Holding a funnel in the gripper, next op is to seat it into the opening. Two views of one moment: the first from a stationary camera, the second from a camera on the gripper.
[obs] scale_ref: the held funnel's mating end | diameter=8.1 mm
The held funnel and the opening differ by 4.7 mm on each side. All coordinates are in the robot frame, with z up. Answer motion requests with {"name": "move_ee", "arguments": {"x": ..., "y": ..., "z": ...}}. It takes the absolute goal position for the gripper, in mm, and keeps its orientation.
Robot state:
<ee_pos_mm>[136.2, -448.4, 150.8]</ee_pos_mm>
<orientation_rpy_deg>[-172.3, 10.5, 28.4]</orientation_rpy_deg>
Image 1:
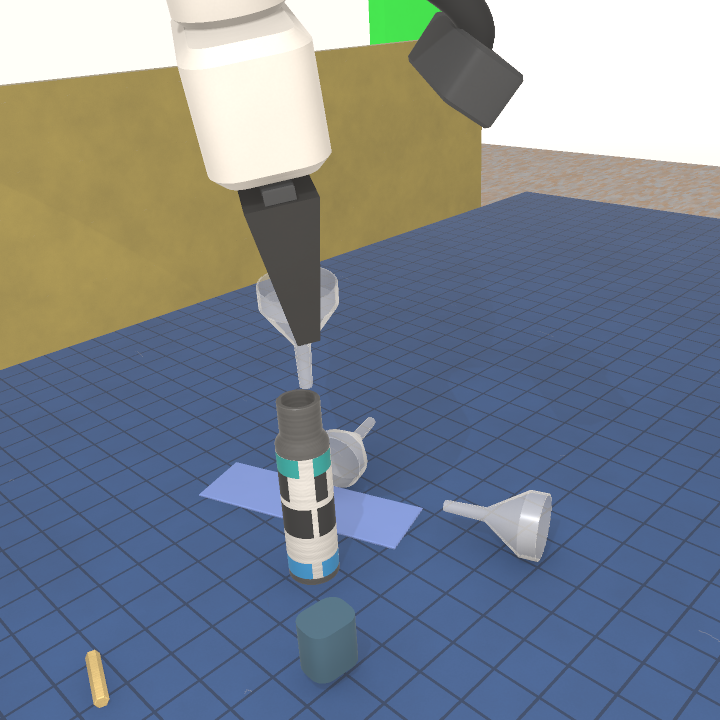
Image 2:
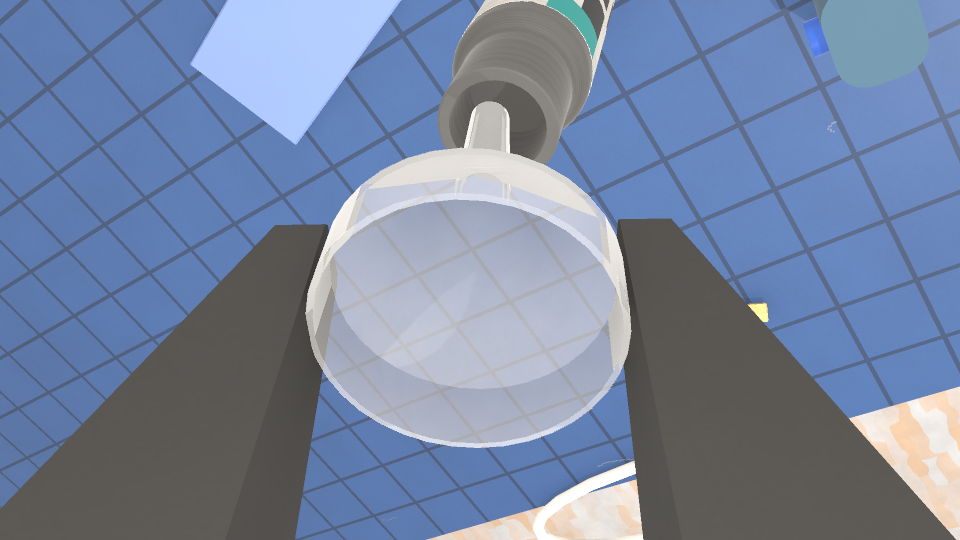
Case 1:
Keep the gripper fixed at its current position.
{"name": "move_ee", "arguments": {"x": 136.2, "y": -448.4, "z": 150.8}}
